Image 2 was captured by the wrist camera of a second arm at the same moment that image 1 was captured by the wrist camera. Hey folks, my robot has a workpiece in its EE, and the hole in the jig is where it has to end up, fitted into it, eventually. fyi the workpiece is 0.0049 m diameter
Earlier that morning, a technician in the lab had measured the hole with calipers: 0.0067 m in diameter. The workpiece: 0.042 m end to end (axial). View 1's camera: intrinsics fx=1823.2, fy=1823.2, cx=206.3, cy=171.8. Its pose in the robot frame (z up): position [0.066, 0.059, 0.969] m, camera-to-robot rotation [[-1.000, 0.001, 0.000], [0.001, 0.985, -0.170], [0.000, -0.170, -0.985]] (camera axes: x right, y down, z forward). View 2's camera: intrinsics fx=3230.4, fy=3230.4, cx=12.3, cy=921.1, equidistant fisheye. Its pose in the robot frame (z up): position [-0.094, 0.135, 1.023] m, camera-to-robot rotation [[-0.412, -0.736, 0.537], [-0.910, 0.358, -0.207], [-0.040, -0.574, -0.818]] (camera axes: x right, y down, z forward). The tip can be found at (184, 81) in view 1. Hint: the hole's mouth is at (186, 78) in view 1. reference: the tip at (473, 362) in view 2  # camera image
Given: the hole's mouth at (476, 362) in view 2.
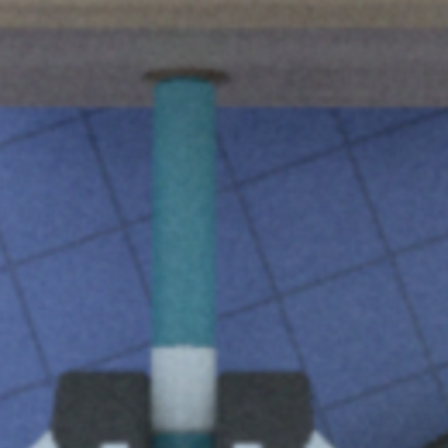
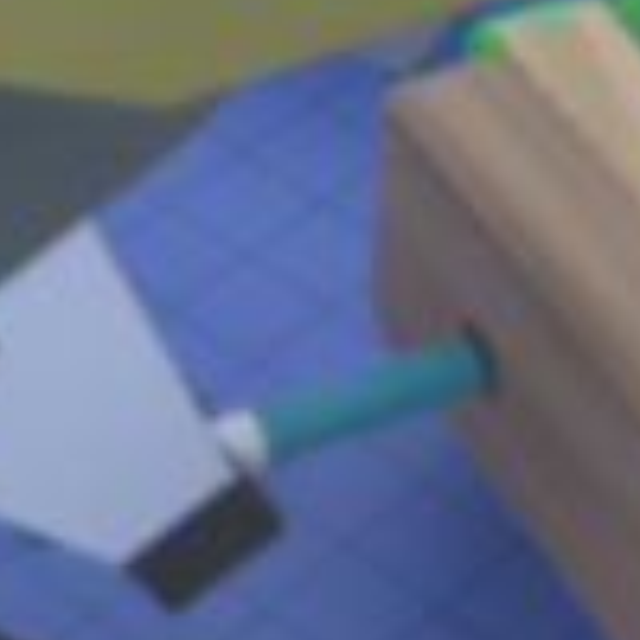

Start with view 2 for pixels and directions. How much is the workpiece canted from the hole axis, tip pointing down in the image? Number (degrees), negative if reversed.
0

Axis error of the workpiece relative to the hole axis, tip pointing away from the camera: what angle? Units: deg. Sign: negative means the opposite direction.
0

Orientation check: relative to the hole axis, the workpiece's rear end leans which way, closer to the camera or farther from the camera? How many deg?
0 degrees

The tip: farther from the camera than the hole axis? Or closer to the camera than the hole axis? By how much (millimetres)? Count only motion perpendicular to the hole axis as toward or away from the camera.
0 mm

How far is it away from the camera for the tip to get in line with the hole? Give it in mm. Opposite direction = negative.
0

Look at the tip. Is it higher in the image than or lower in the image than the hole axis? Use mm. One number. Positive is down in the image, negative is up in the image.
0

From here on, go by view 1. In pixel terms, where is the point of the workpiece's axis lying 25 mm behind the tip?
(183, 404)

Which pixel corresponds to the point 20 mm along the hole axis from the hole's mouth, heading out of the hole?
(186, 336)

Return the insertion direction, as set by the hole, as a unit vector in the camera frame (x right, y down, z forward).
[0.00, -0.99, 0.17]

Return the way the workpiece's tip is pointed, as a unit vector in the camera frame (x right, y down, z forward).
[0.00, -0.98, 0.17]

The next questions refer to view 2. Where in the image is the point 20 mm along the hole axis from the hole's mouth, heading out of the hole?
(264, 436)

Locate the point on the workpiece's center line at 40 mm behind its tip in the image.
(40, 515)

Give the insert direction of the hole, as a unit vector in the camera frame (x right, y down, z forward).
[0.91, -0.36, 0.21]

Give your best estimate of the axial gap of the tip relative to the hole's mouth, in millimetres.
0 mm

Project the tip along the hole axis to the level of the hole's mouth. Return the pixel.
(475, 362)

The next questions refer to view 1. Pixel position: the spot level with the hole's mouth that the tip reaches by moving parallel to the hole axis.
(184, 79)
